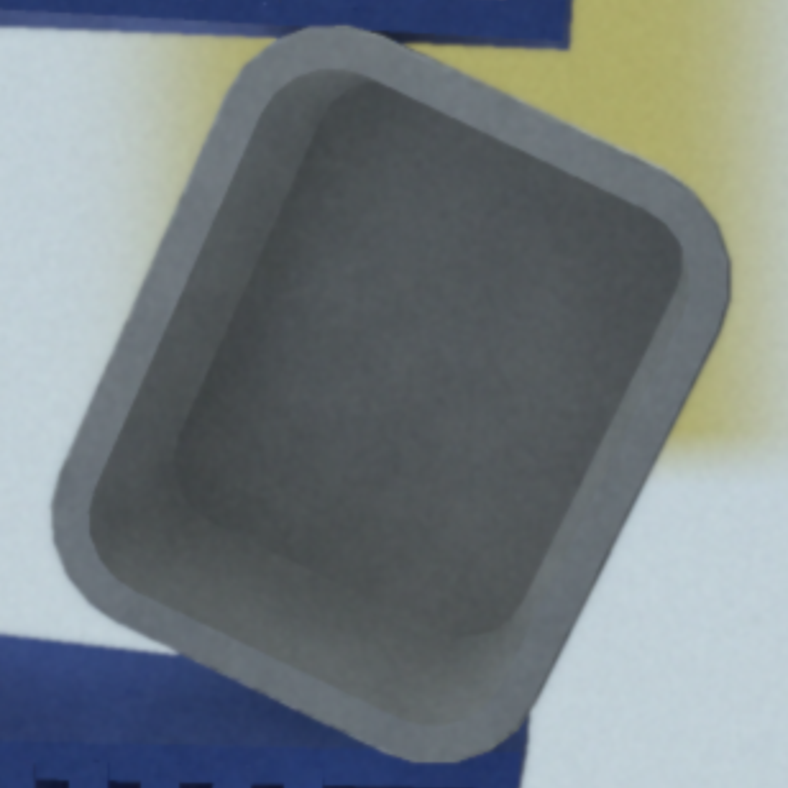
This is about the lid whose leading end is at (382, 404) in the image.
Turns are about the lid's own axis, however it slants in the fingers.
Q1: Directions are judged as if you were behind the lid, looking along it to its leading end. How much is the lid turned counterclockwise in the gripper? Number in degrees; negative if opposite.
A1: +22

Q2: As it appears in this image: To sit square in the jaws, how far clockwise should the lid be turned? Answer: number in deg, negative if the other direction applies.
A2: -22

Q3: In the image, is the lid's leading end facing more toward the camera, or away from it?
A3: toward
